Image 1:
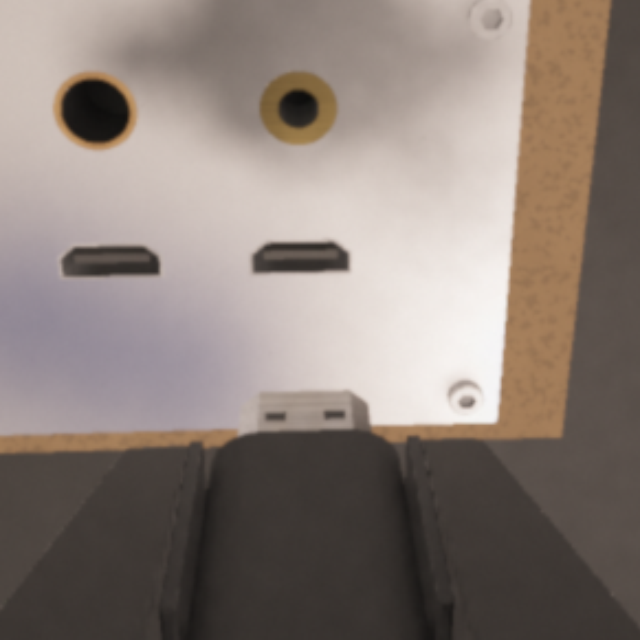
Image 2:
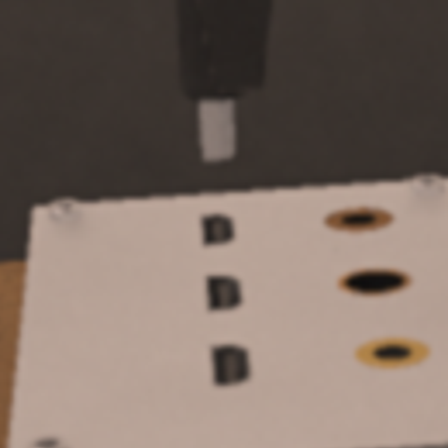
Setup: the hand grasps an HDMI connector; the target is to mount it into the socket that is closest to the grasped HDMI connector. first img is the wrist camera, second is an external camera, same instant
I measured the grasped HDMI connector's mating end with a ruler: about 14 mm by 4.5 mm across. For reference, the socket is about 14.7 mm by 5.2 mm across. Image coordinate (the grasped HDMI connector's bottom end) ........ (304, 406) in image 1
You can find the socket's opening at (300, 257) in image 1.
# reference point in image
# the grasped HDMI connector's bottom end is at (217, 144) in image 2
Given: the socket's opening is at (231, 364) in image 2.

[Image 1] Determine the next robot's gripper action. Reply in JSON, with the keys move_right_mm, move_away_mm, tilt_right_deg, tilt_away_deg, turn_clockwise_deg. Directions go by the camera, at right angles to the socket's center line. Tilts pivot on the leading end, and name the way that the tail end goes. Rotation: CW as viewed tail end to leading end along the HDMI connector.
{"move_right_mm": -0.3, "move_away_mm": 0.0, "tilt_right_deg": 0, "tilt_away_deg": 0, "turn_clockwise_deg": 0}
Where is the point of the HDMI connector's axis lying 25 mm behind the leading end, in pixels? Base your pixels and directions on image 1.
(307, 613)
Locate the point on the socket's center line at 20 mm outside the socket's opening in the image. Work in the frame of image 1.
(301, 333)
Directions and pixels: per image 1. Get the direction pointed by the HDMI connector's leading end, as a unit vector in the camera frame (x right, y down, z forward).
[-0.04, -0.32, 0.95]
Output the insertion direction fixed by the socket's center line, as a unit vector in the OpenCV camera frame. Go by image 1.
[-0.04, -0.32, 0.95]
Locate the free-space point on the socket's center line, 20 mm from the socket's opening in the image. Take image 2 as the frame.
(223, 235)
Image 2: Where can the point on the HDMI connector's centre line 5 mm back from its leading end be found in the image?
(215, 110)
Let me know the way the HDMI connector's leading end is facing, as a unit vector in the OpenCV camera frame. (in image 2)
[0.04, 0.96, 0.26]
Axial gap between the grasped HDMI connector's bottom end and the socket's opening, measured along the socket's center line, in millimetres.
34 mm
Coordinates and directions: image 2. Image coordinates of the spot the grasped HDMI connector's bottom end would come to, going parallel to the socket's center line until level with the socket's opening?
(230, 365)
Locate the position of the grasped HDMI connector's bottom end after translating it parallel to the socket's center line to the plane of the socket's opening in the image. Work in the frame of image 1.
(302, 257)
